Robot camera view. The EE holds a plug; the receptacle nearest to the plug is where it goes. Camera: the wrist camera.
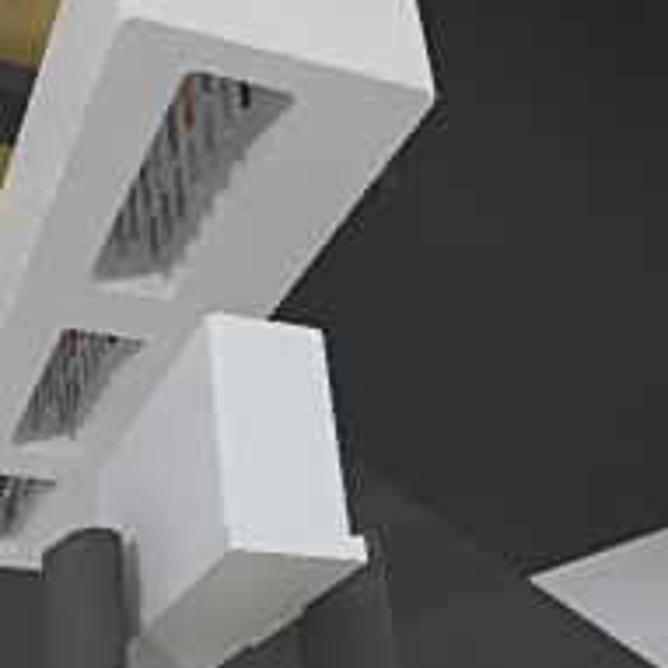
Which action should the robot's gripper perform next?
It's lined up and straight, so guide it straight in.
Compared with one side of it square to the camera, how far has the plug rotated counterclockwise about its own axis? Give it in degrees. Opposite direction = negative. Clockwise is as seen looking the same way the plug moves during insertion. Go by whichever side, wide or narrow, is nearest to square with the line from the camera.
-24.5
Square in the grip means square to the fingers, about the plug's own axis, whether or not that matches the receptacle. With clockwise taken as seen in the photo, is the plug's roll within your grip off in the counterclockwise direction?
No
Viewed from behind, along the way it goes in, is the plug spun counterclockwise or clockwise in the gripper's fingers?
clockwise
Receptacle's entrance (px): [179, 201]
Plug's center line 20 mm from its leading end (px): [210, 608]
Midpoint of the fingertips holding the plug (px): [207, 540]
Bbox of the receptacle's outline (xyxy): [83, 67, 300, 300]
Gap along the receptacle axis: 26 mm
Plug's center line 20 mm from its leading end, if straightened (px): [210, 608]
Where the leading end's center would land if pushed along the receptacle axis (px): [178, 203]
